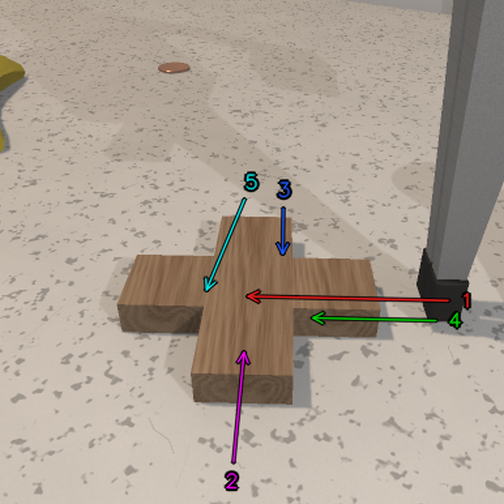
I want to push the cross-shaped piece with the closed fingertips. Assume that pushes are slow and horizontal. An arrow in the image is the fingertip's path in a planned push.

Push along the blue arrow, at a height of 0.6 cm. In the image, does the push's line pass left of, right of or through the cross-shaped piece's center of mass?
Right of it

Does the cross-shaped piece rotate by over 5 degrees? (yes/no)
yes
